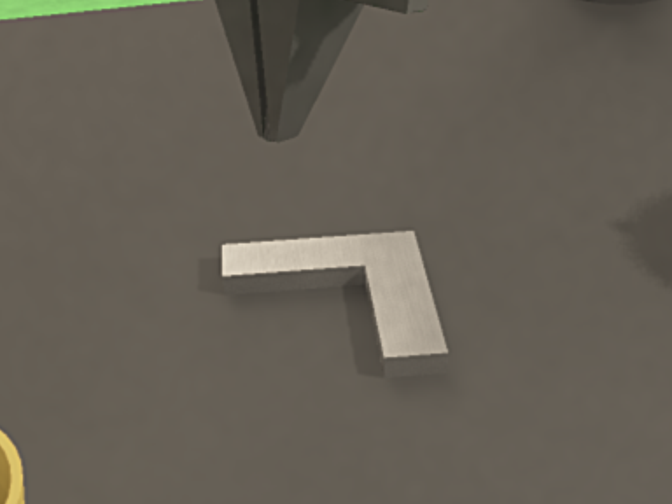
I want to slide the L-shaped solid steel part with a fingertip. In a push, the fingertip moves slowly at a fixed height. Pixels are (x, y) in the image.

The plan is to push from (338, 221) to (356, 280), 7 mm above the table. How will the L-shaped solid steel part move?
It slides along with almost no turn.
